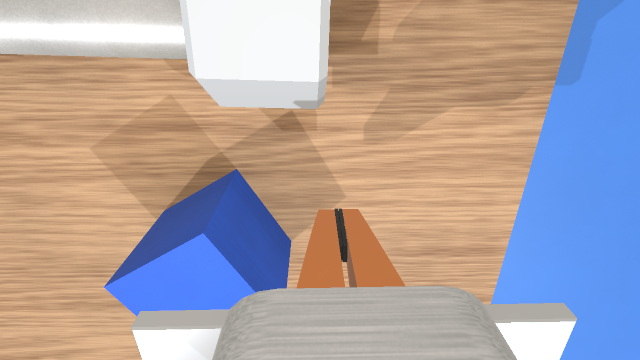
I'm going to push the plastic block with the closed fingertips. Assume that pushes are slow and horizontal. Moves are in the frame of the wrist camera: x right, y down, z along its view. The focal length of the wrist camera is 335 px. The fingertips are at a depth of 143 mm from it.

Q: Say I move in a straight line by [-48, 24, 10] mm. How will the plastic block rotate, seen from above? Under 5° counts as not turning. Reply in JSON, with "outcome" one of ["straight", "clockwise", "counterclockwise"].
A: {"outcome": "straight"}

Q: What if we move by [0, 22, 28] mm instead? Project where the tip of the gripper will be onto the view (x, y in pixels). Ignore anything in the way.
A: [335, 253]

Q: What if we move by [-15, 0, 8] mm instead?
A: [302, 214]

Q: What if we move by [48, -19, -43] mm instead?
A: [506, 168]

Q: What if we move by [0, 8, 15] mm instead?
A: [336, 229]

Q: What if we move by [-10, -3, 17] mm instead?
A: [316, 205]

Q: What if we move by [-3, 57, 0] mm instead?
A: [330, 350]

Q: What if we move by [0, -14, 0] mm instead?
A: [338, 182]
